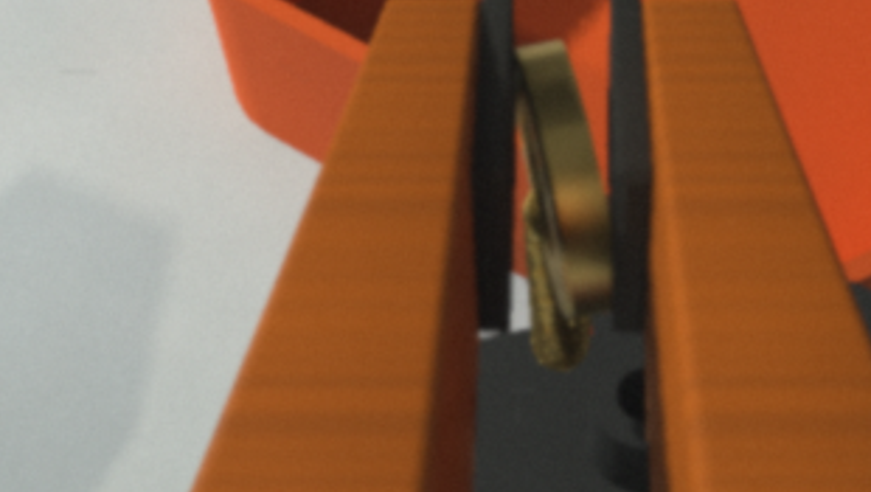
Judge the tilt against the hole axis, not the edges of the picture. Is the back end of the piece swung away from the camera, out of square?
No
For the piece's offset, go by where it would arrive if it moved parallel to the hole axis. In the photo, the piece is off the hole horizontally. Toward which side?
The left side
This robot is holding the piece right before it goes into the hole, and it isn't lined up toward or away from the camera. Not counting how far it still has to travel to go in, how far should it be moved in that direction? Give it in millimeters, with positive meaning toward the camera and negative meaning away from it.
+1.2 mm
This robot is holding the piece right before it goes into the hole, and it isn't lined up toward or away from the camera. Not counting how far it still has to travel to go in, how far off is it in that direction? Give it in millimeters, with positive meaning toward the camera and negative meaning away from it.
-1.2 mm
